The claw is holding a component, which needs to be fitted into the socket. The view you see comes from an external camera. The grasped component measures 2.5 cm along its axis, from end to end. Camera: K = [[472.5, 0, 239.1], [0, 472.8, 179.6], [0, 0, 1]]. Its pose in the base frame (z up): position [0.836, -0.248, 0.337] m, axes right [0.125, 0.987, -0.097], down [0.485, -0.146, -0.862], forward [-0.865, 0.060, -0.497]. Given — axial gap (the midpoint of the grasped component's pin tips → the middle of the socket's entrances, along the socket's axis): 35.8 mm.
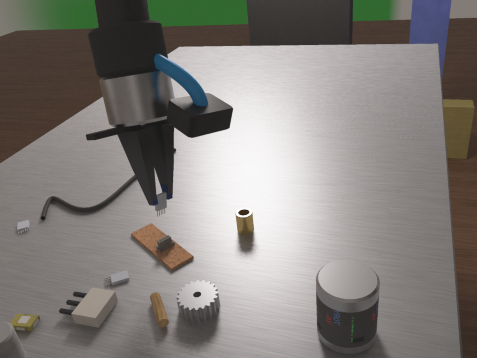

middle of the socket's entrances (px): [163, 238]
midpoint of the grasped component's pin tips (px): [161, 214]
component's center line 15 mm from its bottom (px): [160, 202]
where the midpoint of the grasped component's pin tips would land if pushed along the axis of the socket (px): [166, 240]
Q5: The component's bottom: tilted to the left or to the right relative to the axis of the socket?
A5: left
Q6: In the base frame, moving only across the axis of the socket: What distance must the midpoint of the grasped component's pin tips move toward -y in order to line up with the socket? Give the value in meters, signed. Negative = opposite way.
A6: 0.0034
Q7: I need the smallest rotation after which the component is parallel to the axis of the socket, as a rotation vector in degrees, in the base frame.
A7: [8, 5, 0]
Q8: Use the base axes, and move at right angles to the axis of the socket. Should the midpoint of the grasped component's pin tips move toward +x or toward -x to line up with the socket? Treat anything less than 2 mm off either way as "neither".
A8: -x
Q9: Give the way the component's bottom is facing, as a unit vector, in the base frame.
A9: [0.10, -0.15, -0.98]
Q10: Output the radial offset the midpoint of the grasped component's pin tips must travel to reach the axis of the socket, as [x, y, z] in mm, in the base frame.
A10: [-4.3, -3.4, 0.0]
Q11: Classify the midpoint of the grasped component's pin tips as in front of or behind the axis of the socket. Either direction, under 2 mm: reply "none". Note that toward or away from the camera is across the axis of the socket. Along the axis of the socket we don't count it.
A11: in front
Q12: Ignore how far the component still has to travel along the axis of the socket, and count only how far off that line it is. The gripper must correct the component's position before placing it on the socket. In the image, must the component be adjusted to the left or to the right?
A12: To the left
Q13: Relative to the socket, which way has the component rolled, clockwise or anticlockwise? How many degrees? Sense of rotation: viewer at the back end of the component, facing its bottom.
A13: Hard to tell from this view: somewhere between 12° clockwise and 29° anticlockwise. A closer look or another angle would help.
